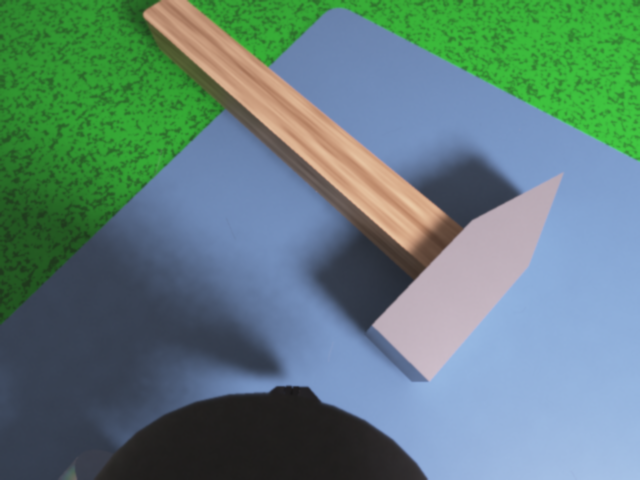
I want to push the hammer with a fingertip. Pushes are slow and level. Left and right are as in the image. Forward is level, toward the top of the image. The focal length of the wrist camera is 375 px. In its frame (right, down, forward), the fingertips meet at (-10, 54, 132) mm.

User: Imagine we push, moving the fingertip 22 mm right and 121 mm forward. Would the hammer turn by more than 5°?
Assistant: Yes.

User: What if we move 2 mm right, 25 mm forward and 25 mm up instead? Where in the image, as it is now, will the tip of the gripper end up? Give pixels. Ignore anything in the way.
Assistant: (296, 308)

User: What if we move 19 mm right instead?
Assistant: (346, 391)
